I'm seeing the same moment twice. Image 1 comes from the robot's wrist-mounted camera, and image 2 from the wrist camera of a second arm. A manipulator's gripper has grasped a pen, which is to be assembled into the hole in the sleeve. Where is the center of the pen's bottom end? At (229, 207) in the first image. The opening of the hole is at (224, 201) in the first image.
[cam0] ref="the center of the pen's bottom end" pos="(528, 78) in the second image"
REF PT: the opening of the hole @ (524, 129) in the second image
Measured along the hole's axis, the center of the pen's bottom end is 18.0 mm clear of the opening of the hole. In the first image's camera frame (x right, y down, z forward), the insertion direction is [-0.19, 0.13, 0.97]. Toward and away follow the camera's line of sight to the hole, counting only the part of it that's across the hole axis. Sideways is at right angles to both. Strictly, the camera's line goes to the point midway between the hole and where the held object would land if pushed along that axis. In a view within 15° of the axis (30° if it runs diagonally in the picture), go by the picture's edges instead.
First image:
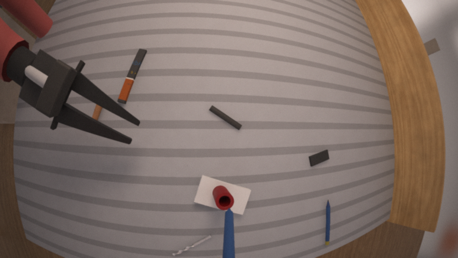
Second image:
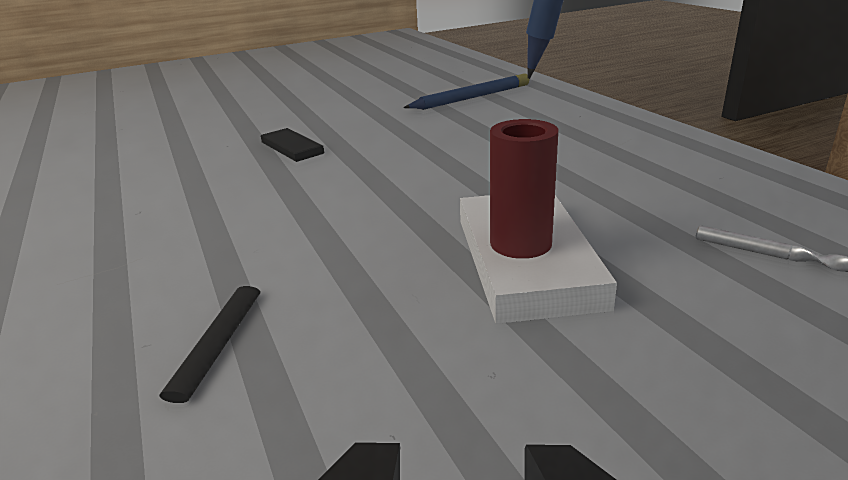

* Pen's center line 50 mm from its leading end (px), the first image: (229, 229)
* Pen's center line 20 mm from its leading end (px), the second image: (542, 22)
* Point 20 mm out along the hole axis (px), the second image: (525, 75)
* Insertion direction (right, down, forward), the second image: [0.05, 0.87, 0.49]
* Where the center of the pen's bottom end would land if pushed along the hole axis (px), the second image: (527, 126)
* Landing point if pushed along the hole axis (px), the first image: (226, 203)

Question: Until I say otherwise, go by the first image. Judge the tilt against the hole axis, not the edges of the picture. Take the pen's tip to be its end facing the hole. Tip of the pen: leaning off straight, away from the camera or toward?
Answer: Toward

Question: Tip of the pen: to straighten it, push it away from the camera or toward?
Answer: Away

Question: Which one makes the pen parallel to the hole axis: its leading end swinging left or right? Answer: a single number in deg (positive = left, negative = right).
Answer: 13

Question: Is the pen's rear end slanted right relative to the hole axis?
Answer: No

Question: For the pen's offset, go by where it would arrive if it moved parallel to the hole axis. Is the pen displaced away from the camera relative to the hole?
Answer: Yes
